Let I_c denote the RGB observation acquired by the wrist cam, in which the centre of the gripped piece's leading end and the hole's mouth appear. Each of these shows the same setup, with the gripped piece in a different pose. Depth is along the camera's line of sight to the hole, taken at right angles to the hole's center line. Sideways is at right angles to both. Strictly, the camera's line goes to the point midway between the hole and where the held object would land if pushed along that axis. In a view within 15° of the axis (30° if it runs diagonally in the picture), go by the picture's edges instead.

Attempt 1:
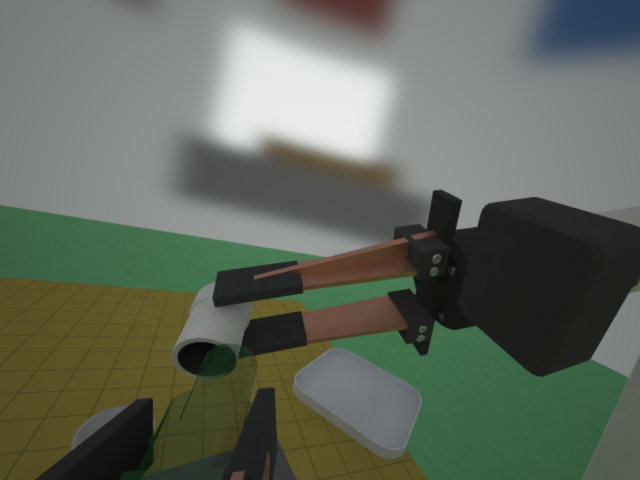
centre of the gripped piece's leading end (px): (232, 360)
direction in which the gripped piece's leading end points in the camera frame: [-0.01, -0.47, 0.88]

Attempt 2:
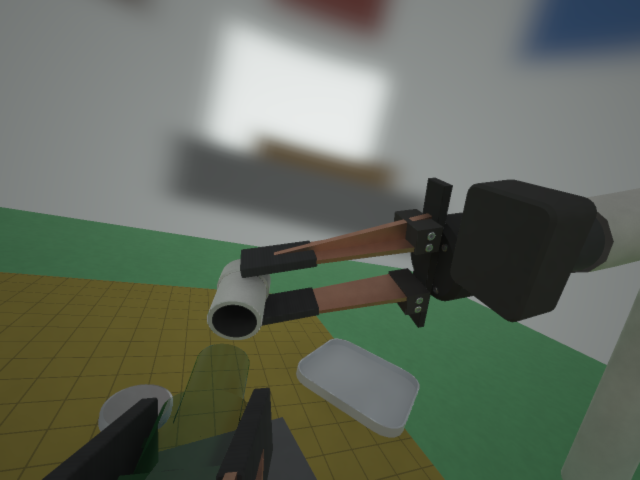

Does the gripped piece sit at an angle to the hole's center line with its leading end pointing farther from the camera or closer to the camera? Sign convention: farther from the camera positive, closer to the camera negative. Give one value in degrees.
0

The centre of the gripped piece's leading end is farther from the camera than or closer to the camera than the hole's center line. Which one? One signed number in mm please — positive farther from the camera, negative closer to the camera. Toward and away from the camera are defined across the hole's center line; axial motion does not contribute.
0
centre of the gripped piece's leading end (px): (224, 360)
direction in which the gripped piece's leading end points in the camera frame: [-0.07, -0.47, 0.88]

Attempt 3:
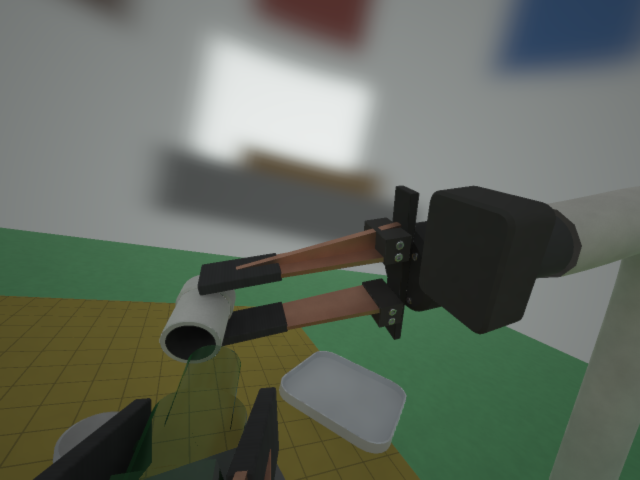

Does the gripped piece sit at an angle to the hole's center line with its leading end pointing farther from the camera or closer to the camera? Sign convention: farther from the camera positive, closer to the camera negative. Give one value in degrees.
0
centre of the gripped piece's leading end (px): (215, 362)
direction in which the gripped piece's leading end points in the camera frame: [-0.12, -0.44, 0.89]

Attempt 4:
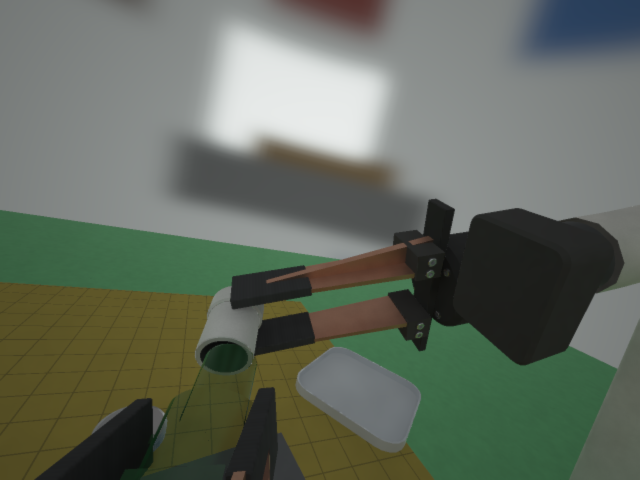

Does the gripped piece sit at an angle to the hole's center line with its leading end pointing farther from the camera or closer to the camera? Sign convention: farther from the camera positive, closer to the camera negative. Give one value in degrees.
1

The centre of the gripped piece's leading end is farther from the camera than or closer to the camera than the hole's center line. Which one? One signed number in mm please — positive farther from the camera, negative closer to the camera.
-11
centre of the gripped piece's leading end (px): (231, 361)
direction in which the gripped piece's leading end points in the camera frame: [-0.03, -0.45, 0.89]

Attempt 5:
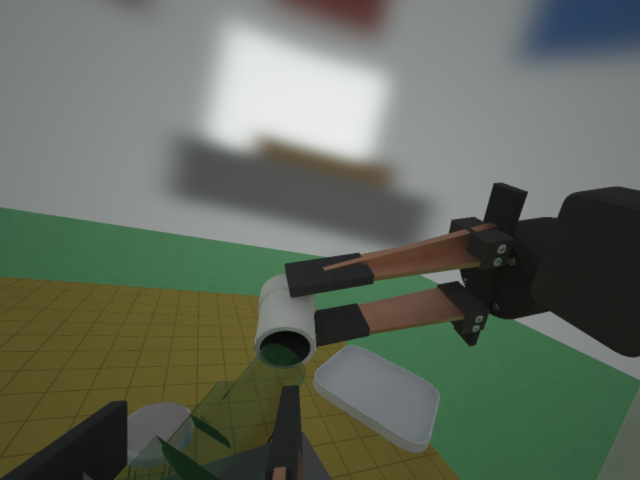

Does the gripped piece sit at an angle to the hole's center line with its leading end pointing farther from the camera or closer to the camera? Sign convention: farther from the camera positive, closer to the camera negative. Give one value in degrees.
-4

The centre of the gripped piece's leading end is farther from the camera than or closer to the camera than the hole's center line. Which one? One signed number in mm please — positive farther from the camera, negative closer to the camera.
2
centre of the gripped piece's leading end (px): (284, 362)
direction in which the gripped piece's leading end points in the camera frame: [0.43, -0.44, 0.79]

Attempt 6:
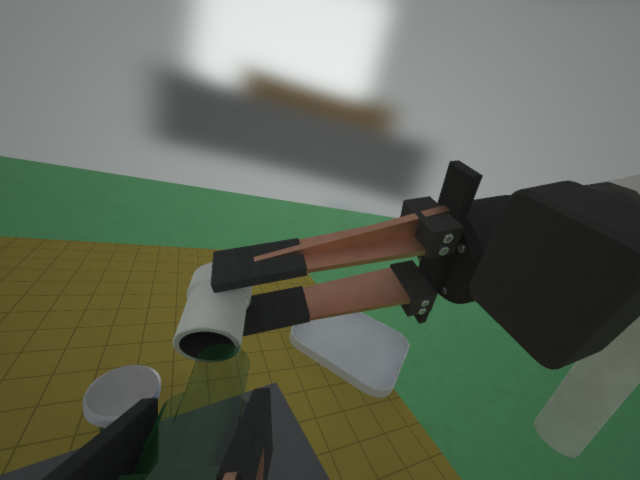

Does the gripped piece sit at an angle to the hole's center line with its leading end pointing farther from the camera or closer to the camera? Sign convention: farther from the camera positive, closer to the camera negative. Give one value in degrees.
10

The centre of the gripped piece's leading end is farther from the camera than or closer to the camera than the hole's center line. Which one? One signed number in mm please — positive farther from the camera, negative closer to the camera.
6
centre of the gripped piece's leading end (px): (224, 360)
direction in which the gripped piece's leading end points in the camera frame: [-0.07, -0.47, 0.88]
